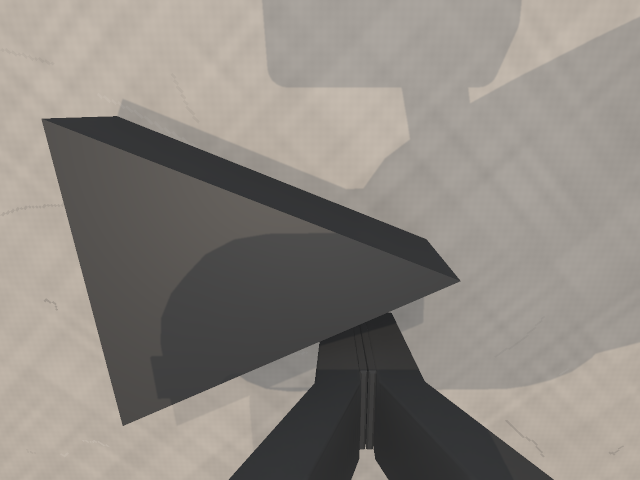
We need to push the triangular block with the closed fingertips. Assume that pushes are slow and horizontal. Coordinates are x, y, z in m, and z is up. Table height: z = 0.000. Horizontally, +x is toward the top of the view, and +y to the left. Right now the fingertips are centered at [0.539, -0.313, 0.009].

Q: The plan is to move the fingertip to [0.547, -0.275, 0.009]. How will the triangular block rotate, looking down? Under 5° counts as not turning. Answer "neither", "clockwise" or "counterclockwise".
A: clockwise
